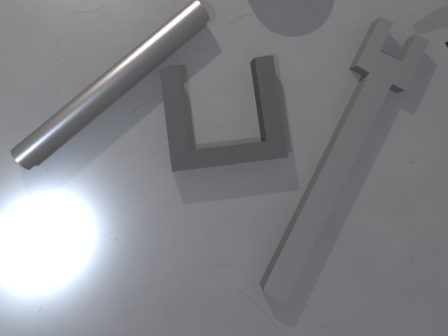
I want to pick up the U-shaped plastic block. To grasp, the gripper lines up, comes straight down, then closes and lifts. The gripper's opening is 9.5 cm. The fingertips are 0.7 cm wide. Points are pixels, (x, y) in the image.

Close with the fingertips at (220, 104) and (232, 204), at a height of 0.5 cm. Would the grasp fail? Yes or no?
No
